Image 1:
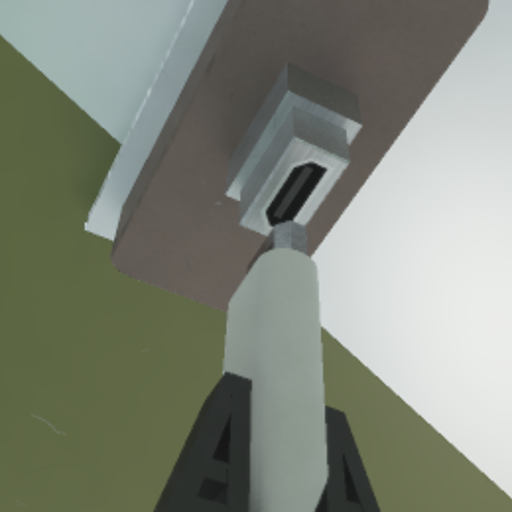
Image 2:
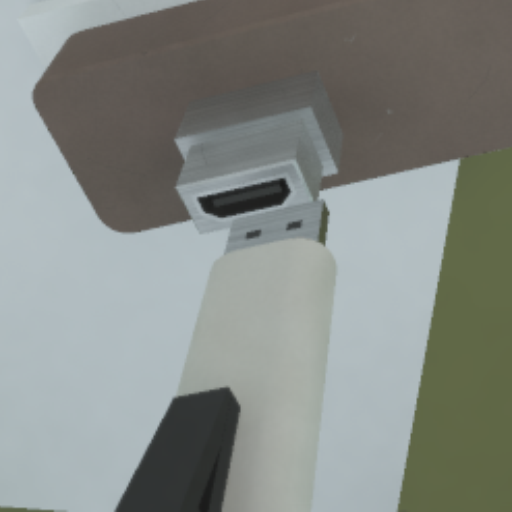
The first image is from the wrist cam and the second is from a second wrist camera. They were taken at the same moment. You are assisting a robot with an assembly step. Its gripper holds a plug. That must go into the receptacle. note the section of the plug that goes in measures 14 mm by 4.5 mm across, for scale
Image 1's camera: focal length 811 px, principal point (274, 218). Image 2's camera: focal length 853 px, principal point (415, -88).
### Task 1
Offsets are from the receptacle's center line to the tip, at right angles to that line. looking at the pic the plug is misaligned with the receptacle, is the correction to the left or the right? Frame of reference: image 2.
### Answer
to the left
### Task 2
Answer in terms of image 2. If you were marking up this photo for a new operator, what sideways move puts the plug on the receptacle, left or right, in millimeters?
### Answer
Left, 6.1 mm
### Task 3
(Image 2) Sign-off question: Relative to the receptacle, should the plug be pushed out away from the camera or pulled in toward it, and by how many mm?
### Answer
Out away from the camera, 3.7 mm
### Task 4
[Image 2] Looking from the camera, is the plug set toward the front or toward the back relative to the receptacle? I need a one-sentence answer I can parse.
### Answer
It is set toward the front.
